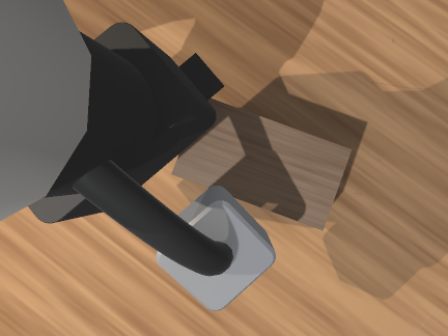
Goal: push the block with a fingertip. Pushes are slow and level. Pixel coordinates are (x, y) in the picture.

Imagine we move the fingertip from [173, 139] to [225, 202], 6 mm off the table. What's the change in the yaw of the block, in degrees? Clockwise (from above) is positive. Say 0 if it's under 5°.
-34
